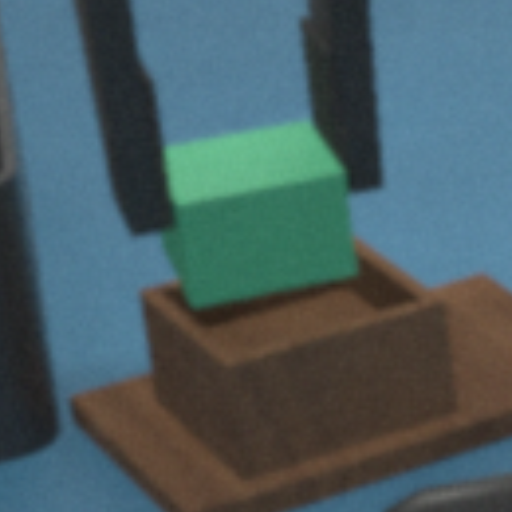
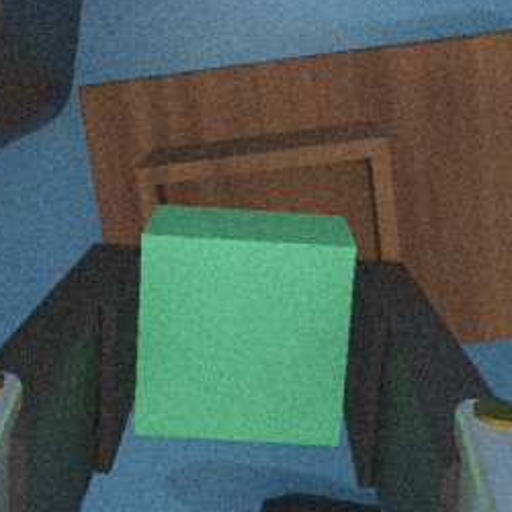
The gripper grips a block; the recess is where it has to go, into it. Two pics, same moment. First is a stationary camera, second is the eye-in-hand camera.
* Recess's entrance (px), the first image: (290, 295)
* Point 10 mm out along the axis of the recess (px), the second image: (277, 291)
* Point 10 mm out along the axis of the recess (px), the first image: (283, 247)
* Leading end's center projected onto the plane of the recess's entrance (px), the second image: (246, 283)
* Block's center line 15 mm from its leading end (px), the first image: (248, 188)
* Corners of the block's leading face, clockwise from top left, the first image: (162, 250), (321, 218), (358, 274), (192, 308)
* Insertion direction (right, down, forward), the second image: [0.00, -0.19, 0.98]
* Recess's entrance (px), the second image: (276, 274)
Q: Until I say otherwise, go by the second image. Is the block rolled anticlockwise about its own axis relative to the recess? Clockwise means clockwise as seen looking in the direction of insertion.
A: No
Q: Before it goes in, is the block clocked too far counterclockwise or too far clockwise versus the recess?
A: clockwise
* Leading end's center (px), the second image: (245, 299)
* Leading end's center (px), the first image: (259, 262)
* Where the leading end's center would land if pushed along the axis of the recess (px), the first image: (265, 304)
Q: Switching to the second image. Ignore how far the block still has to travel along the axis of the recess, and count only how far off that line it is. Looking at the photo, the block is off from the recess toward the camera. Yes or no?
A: No
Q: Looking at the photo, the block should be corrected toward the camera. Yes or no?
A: Yes
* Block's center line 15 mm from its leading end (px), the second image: (243, 330)
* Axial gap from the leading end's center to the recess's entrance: 8.8 mm
